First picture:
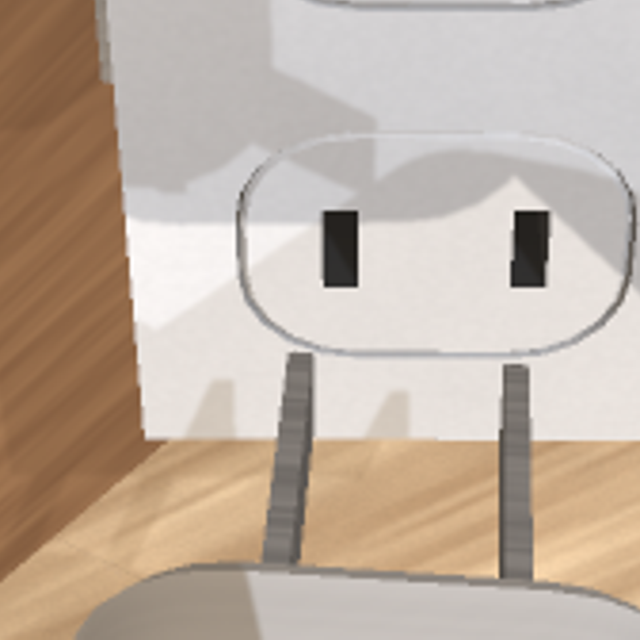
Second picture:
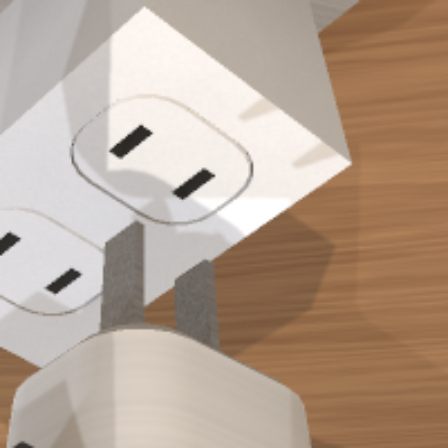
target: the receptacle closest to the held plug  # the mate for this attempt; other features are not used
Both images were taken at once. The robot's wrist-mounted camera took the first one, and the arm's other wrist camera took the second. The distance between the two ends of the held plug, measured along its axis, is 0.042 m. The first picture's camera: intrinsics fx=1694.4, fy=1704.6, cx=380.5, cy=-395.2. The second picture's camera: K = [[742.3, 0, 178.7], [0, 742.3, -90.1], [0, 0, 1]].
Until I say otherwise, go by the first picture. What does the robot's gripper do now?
Tilt the held plug's back end 3° to the right, pivoting on its tip. Move the held plug 2 mm to the right and 2 mm away from the viewer. Then push it straight in.
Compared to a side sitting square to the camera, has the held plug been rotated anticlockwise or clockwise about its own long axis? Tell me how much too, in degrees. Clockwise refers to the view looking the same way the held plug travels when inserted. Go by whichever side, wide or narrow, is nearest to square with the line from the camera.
anticlockwise, 1°
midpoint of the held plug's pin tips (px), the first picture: (407, 390)
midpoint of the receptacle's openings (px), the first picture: (435, 249)
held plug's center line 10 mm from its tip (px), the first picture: (399, 549)
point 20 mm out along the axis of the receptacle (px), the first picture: (445, 535)
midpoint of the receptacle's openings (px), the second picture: (162, 163)
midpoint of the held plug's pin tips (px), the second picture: (159, 250)
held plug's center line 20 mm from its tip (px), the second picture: (161, 410)
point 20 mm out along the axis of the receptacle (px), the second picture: (159, 286)
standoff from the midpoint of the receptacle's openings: 12 mm
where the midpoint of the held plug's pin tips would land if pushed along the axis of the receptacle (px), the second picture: (161, 178)
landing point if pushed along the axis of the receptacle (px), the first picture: (405, 224)
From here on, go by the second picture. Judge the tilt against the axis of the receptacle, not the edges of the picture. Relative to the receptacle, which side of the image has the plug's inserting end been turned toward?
Left
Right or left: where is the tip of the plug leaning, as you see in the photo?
left
